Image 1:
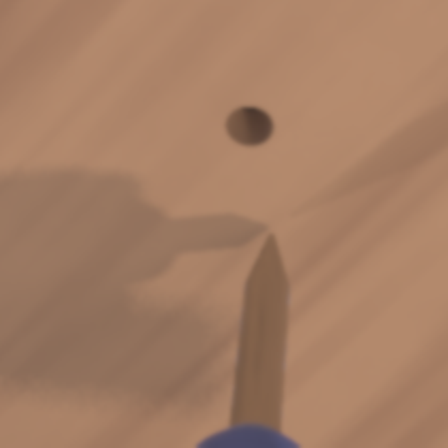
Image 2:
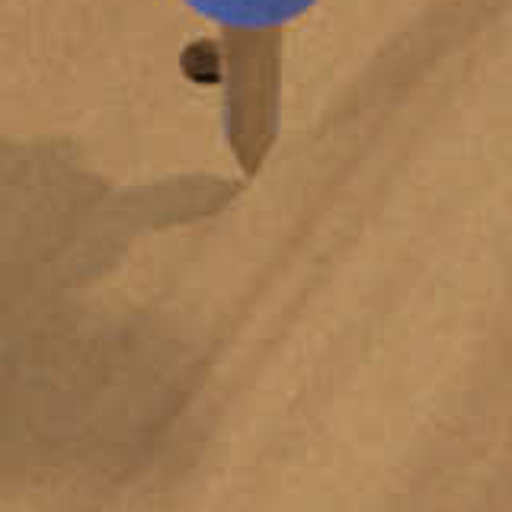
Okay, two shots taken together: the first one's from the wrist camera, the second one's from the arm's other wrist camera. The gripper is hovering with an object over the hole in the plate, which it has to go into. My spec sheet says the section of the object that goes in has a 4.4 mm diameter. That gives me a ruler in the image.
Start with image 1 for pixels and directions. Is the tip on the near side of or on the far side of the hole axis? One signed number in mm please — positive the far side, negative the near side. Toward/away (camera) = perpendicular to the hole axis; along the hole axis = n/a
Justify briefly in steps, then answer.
Image 1: tip at (271, 235), hole at (249, 126)
Image 2: tip at (250, 175), hole at (207, 61)
Let g be the gap along the axis, d the offset away from image 1's camera, and s the offset to the right in image 1
s ≈ 3.2 mm
In image 1 it looks 9.7 mm out along the axis: 0.64 g + 0.76 d - 0.01 s = 9.7
In image 2 it looks -8.8 mm out along the axis: 0.6 g - 0.8 d - 0.01 s = -8.8
Solving: g = 1.2 mm, d = 11.8 mm
Answer: 11.8
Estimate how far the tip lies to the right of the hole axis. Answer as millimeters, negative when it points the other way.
3.2
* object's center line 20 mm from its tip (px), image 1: (256, 417)
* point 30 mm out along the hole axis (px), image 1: (216, 401)
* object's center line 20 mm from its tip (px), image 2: (250, 12)
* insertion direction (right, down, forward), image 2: [0.00, 0.51, 0.86]
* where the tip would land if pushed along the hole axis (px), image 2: (250, 183)
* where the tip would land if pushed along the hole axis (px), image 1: (272, 226)
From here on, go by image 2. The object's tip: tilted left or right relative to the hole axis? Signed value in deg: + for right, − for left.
0
